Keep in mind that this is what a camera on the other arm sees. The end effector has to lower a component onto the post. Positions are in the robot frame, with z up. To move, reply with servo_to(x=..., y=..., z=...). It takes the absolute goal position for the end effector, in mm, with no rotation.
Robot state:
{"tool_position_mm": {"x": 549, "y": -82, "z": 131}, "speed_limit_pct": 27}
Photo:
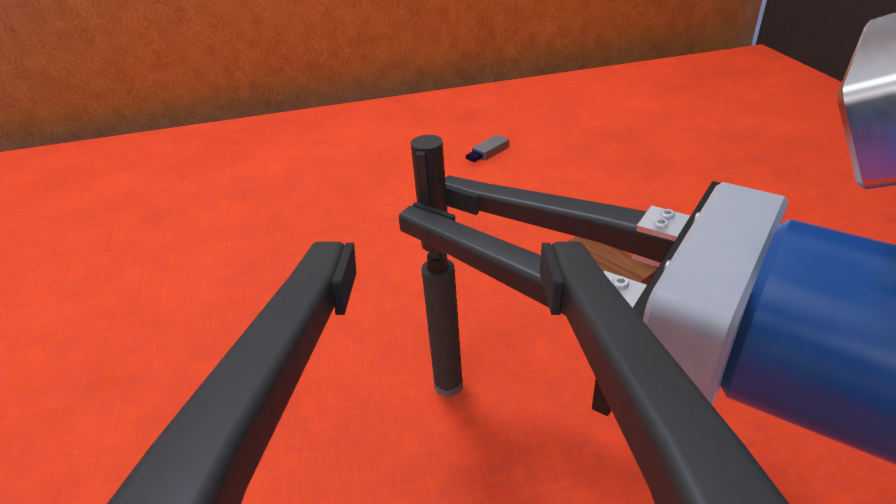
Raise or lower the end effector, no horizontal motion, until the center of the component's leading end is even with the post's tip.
servo_to(x=549, y=-82, z=129)
